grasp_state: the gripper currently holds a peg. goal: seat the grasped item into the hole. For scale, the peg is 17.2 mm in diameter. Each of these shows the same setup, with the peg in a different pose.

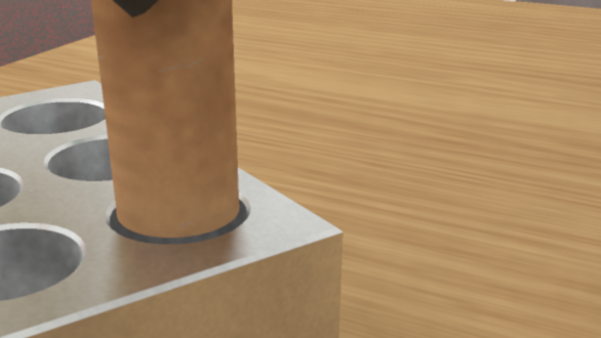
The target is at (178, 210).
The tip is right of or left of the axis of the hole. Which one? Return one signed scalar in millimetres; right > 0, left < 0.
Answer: 0.0

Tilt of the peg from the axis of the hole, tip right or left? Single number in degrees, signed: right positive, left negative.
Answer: 0.0

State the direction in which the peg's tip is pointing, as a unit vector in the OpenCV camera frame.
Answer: [0.01, 0.87, 0.49]

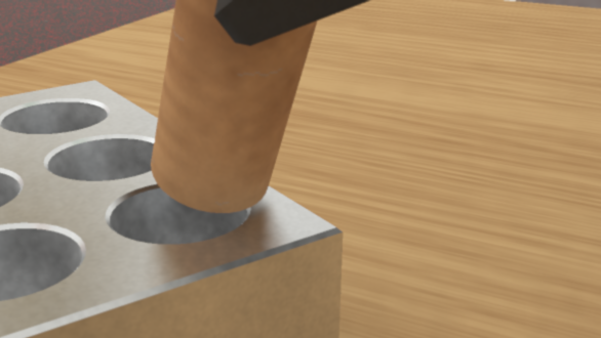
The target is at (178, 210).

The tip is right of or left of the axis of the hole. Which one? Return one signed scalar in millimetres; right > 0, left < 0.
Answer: 4.9

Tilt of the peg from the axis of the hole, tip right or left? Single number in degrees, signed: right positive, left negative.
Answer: -11.7

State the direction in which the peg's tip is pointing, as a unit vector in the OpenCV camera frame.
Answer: [-0.23, 0.68, 0.69]

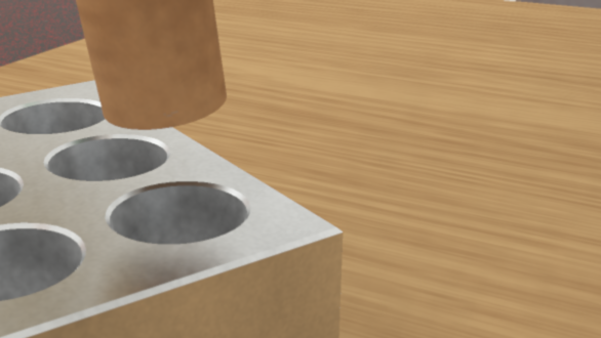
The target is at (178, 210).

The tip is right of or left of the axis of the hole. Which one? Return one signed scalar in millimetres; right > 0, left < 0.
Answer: -0.7

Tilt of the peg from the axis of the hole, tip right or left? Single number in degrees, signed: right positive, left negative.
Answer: 5.8

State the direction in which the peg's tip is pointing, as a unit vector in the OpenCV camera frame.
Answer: [0.10, 0.83, 0.55]

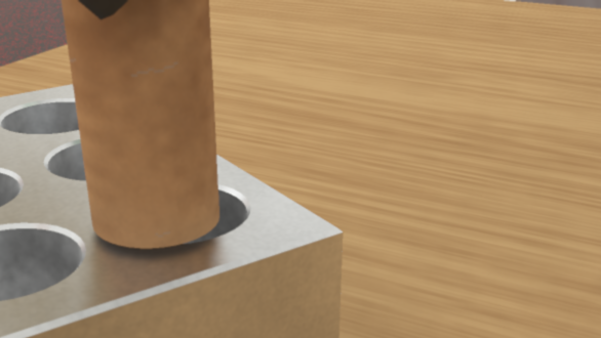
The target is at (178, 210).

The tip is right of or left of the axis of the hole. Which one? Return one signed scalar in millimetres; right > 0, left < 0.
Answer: -3.1

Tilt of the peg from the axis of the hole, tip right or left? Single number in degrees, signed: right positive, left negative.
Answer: 0.0

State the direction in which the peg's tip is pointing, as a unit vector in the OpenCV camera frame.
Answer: [0.01, 0.87, 0.49]

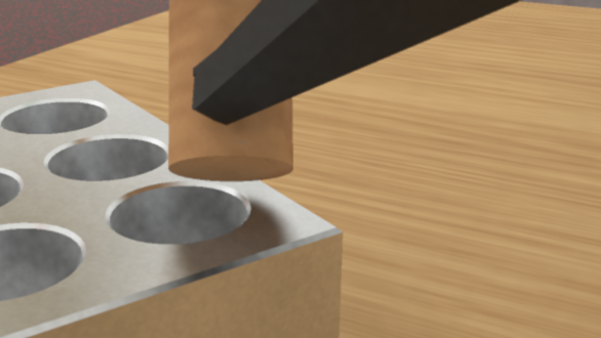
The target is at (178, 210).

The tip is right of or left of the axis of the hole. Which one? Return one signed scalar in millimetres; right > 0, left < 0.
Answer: 7.6

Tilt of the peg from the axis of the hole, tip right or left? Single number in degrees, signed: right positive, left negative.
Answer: -3.2

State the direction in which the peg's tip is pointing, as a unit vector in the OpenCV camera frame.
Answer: [0.01, 1.00, -0.10]

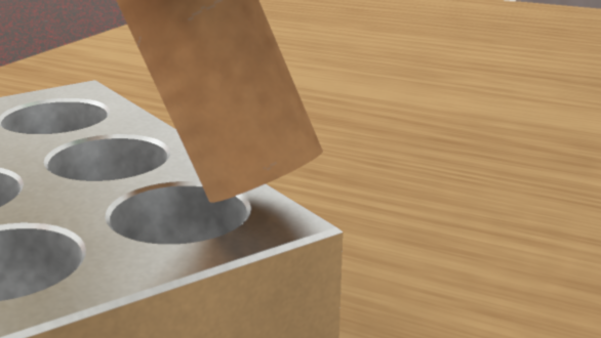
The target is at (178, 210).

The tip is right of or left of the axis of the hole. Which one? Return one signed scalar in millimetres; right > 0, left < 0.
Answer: 12.4

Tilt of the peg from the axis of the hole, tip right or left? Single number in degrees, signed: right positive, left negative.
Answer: 21.9

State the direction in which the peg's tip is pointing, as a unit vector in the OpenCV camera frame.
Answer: [0.40, 0.89, 0.21]

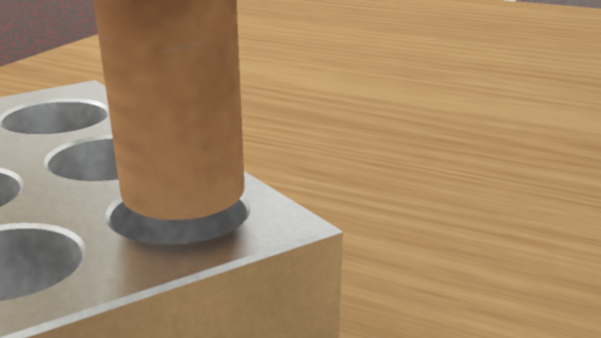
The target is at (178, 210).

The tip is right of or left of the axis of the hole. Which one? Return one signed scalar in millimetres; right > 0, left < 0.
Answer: 0.9

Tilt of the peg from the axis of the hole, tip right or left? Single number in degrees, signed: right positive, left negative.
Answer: 1.0

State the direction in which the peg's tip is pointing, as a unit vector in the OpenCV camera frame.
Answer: [0.02, 0.84, 0.55]

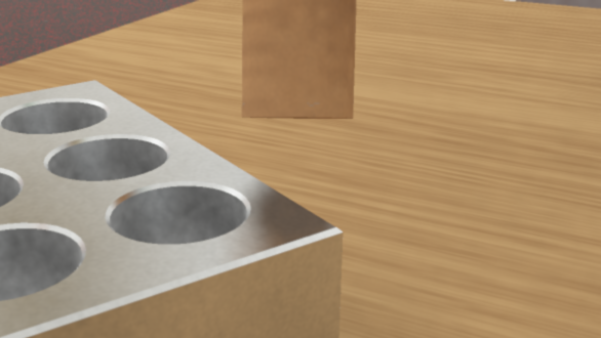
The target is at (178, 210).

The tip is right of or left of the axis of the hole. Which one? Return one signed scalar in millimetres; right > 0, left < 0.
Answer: 18.0

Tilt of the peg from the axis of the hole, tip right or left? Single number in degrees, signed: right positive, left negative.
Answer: -2.3

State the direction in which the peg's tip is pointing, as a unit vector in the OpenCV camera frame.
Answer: [-0.01, 0.99, 0.16]
